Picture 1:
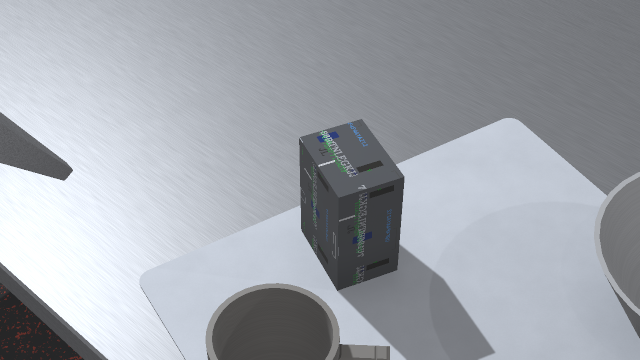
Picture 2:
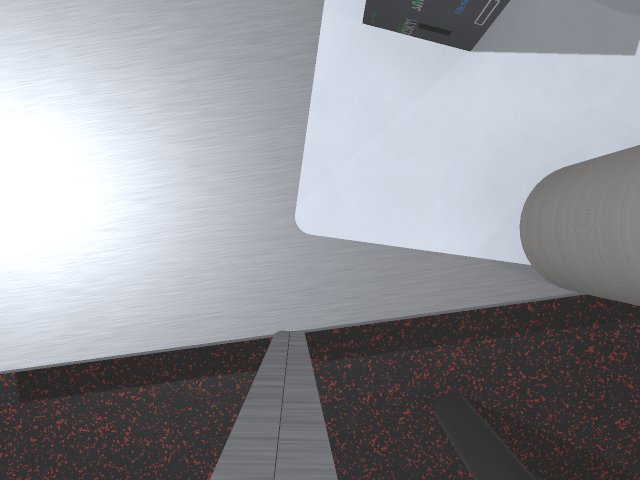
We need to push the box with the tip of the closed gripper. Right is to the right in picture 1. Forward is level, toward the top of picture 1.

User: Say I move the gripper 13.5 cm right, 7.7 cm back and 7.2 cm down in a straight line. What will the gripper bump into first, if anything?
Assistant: The mug
